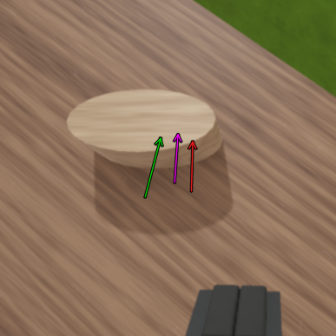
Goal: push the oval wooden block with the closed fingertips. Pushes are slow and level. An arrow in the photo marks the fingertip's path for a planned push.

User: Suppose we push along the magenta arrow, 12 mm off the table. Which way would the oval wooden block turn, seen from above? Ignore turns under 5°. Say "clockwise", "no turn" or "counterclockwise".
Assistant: counterclockwise

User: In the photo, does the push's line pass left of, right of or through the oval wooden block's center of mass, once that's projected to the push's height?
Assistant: Right of it

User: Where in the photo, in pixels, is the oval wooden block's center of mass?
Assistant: (150, 131)
